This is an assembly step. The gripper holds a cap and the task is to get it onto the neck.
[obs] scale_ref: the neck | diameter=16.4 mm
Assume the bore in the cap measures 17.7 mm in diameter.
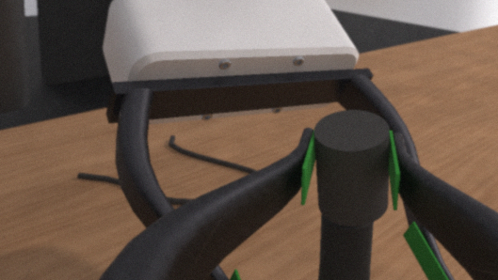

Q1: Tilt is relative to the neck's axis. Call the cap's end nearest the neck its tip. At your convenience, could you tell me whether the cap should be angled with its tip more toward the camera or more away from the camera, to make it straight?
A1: Toward
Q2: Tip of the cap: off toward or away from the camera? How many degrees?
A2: Away, 9°
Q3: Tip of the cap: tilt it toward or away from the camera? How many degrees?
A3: Toward, 9°
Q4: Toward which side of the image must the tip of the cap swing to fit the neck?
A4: Left
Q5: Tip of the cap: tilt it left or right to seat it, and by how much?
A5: Left by 4°
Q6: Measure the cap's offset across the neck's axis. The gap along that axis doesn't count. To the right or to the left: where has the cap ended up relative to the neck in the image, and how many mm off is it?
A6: To the right, 1 mm
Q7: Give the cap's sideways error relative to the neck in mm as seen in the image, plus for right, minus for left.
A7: +1 mm
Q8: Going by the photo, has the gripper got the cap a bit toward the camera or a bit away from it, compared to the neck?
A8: A bit toward the camera, 5 mm.
